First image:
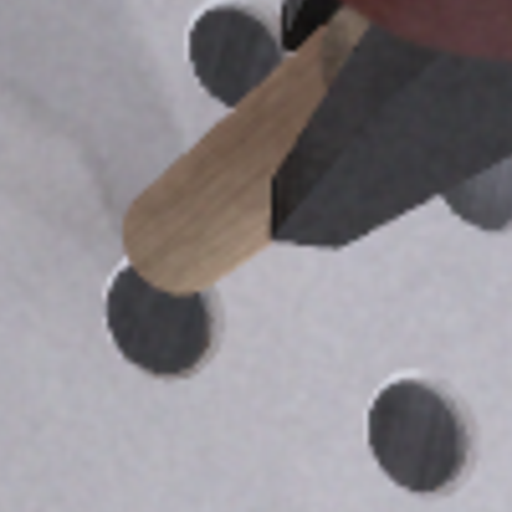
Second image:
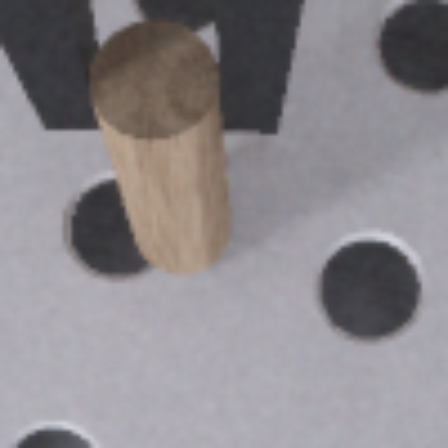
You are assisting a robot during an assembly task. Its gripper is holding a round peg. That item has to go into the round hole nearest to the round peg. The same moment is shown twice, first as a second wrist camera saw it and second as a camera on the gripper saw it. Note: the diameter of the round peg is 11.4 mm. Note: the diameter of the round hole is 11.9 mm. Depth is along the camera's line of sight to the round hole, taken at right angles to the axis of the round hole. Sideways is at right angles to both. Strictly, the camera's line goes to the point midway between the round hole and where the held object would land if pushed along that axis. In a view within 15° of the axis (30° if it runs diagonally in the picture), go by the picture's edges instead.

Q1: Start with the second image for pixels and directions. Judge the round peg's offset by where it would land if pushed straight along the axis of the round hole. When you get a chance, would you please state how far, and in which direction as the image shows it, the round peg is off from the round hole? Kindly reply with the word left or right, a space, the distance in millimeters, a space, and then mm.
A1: right 7.7 mm

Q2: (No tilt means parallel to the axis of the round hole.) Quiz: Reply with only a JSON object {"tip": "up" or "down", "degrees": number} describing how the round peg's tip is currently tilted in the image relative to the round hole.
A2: {"tip": "down", "degrees": 8.2}

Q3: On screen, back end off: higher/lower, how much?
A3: Higher, 8.2°

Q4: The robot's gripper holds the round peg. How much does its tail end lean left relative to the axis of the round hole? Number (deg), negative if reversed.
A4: 0.4
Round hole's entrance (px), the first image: [164, 313]
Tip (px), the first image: [177, 238]
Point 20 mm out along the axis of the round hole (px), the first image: [281, 258]
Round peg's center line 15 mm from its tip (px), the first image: [241, 187]
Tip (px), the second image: [182, 228]
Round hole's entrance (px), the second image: [118, 225]
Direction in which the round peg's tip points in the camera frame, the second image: [0.02, 0.26, 0.97]
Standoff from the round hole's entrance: 1.0 mm
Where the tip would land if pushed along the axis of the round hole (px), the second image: [183, 229]
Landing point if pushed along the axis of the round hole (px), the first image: [172, 241]
